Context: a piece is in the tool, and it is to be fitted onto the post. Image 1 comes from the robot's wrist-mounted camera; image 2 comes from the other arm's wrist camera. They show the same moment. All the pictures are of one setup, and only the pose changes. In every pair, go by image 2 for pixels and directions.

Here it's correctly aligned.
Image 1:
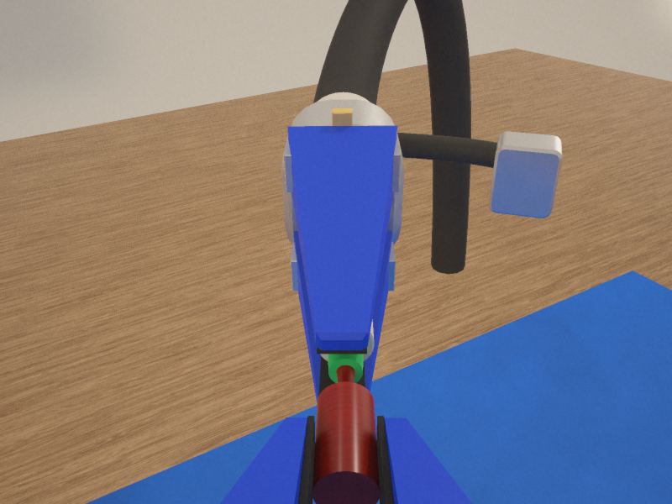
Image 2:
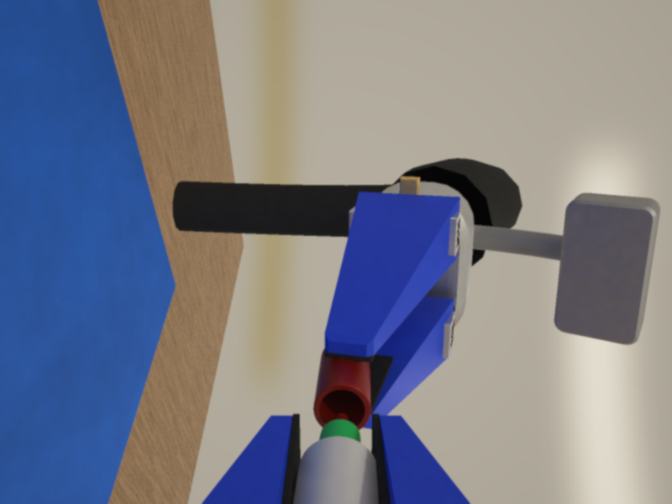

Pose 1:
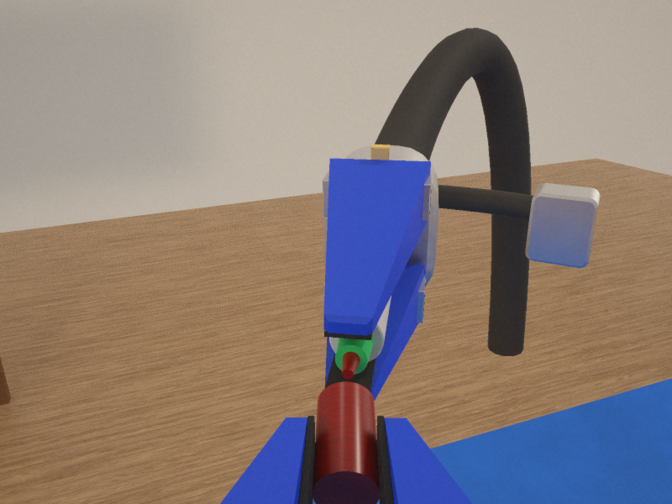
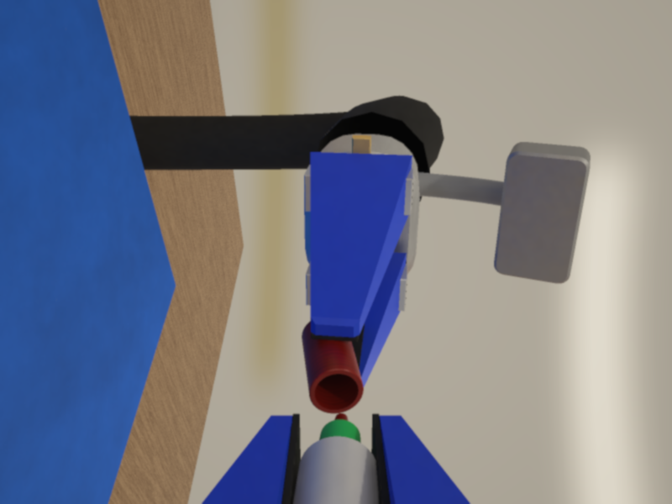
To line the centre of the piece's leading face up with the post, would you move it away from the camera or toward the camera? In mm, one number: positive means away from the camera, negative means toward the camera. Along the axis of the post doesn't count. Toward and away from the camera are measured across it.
1.0

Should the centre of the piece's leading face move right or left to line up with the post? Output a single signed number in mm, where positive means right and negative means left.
1.9

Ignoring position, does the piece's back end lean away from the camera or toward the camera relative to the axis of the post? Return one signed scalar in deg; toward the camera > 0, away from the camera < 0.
8

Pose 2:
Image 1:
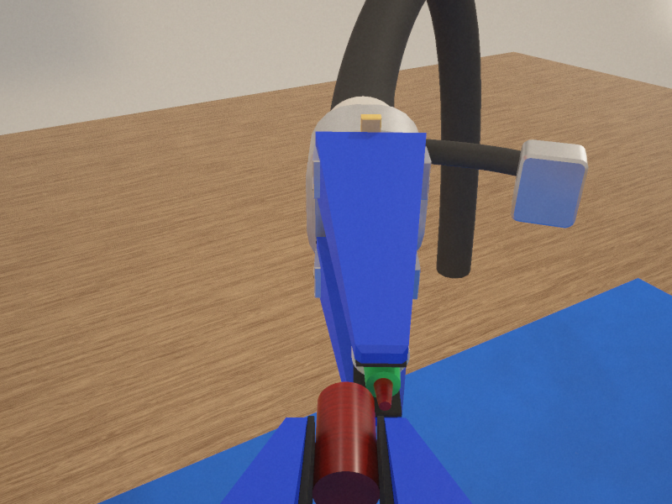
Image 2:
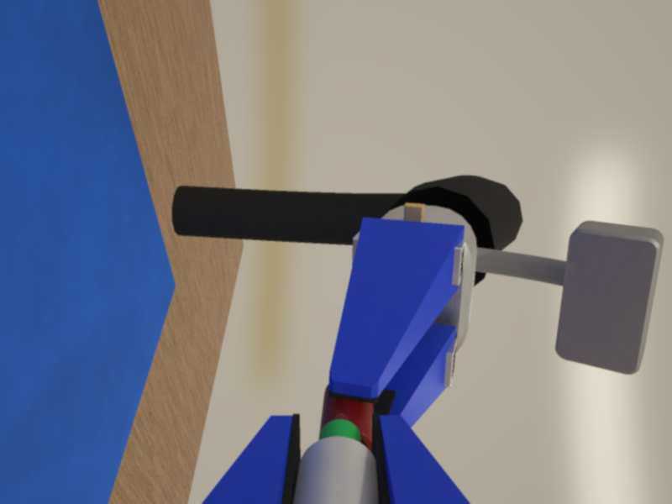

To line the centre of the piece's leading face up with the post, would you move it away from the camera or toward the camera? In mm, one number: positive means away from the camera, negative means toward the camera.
-11.1

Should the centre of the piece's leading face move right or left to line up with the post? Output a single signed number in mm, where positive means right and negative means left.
-1.7

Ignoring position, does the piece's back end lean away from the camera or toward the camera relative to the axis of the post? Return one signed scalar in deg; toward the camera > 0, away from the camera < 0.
0

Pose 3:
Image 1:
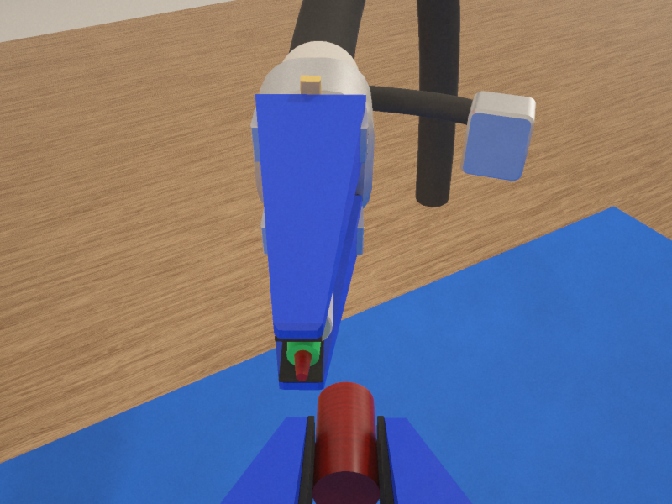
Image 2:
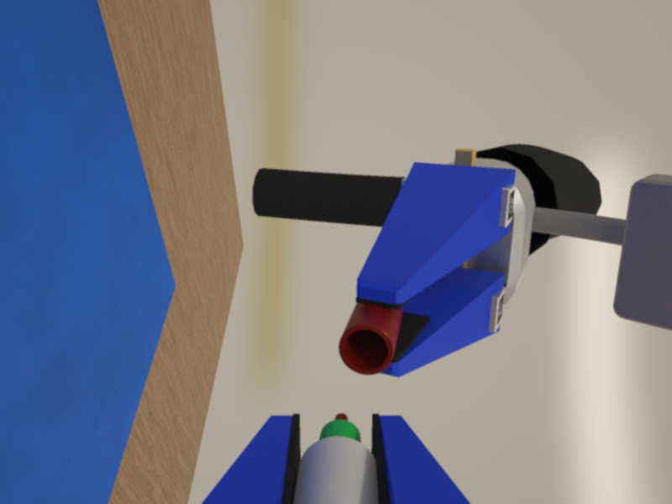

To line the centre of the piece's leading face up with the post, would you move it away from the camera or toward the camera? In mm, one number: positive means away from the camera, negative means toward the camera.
13.6

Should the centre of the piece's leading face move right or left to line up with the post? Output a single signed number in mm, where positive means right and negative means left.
-6.3

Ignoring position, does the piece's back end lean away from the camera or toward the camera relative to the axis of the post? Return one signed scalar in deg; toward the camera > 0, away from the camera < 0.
0
